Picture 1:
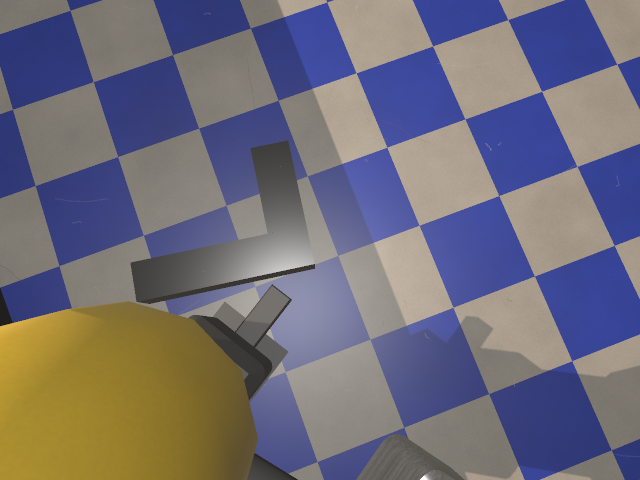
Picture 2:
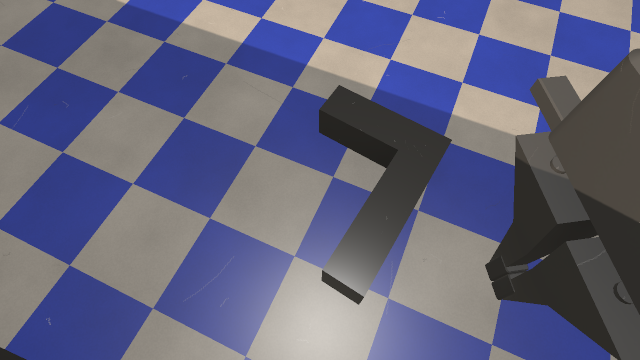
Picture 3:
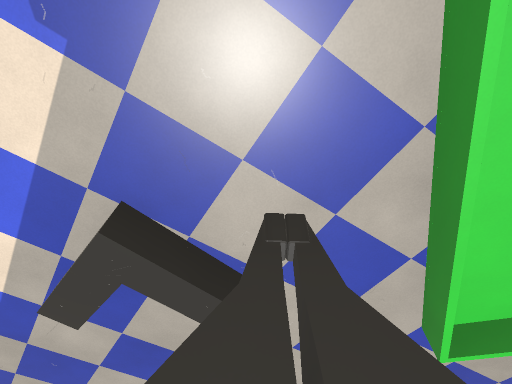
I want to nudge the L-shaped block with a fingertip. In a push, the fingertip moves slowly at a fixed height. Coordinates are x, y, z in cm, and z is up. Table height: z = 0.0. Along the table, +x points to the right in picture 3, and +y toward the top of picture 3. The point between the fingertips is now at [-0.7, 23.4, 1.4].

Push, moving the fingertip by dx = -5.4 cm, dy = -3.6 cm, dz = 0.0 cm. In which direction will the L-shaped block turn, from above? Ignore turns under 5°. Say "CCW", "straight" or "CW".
straight

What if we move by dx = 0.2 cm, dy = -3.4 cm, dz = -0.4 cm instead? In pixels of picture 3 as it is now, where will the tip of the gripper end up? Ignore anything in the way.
[283, 274]

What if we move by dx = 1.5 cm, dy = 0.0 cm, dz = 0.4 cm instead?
[325, 230]

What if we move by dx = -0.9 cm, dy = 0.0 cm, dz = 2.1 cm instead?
[260, 262]
